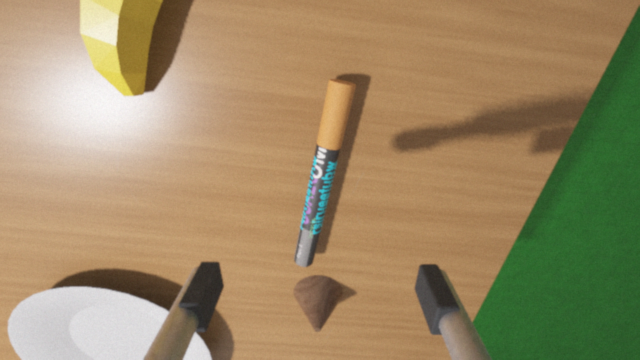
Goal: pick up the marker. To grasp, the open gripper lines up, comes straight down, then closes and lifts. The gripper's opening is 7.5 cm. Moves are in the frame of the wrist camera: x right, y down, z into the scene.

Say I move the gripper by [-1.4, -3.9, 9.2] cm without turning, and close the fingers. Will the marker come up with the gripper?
Yes.
